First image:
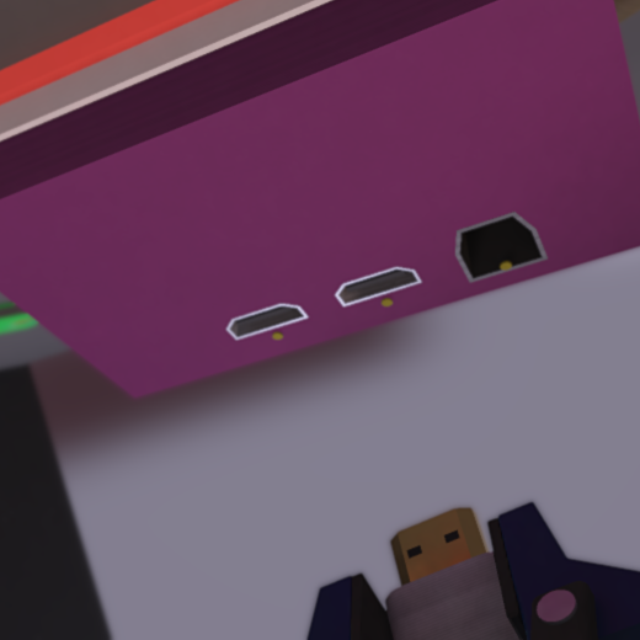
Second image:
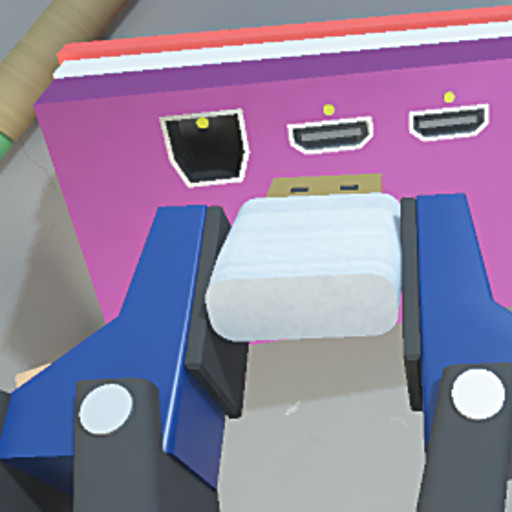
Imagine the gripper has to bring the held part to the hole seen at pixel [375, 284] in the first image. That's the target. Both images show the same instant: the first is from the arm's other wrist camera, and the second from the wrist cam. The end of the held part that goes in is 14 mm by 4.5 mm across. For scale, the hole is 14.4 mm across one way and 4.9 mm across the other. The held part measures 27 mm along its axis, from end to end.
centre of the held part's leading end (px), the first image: (430, 523)
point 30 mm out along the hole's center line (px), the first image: (386, 431)
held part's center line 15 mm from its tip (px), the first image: (458, 617)
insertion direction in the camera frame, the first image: [-0.05, -0.79, 0.62]
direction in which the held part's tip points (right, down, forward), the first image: [-0.22, -0.73, 0.65]
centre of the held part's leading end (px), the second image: (329, 190)
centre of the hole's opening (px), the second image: (331, 136)
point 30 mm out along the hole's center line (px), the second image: (347, 206)
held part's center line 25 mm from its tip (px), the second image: (305, 296)
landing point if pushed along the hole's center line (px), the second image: (311, 91)
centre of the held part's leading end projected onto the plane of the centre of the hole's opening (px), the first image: (408, 308)
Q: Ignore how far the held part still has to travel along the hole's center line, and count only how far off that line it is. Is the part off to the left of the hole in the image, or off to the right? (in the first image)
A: It's off to the right.
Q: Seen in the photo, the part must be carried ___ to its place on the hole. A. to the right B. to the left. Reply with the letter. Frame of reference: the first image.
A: B
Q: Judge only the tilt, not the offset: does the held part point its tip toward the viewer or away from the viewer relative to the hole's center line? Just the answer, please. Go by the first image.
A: away
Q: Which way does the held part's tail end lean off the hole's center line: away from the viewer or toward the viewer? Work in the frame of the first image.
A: toward
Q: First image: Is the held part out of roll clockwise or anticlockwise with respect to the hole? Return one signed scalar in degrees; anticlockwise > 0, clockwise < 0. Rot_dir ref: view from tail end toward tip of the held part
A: 0
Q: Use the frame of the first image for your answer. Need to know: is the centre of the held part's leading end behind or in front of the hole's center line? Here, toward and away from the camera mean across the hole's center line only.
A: behind
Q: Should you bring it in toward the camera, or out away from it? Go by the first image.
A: In toward the camera
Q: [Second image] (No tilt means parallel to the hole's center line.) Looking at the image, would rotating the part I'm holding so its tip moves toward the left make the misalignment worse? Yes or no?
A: No
